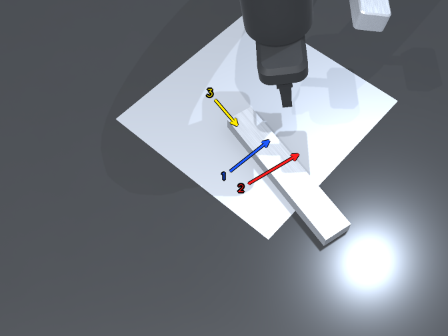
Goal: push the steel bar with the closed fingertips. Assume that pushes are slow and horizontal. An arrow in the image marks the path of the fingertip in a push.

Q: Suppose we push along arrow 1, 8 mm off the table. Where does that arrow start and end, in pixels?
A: From (230, 170) to (268, 141)

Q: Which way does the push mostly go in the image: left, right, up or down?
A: right

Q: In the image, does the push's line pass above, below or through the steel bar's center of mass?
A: Above it

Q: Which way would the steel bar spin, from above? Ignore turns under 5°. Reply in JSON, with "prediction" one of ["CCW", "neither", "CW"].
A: {"prediction": "CW"}
